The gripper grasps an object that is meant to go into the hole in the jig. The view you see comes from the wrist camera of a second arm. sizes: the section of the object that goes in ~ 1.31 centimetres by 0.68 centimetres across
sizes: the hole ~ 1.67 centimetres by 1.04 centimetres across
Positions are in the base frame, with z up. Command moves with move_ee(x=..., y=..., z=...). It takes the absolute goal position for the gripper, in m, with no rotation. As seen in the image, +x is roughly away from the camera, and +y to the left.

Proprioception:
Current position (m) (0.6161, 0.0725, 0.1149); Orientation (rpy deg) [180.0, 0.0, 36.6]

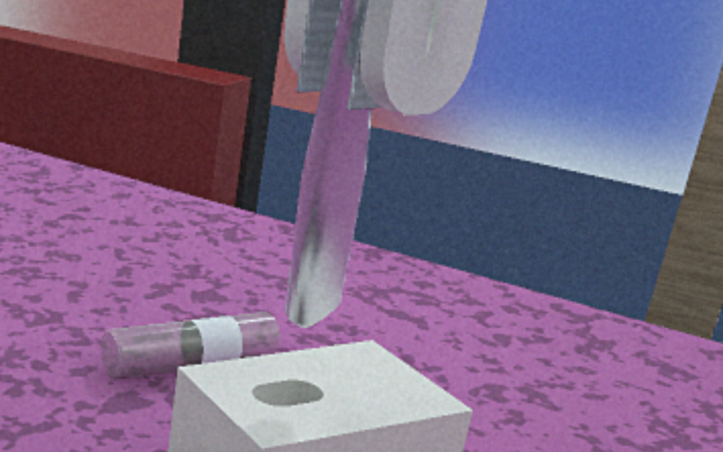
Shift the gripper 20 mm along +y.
move_ee(x=0.6161, y=0.0925, z=0.1149)
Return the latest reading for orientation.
[180.0, 0.0, 36.6]
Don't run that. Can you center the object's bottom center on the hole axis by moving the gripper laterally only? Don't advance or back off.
move_ee(x=0.6150, y=0.0750, z=0.1149)
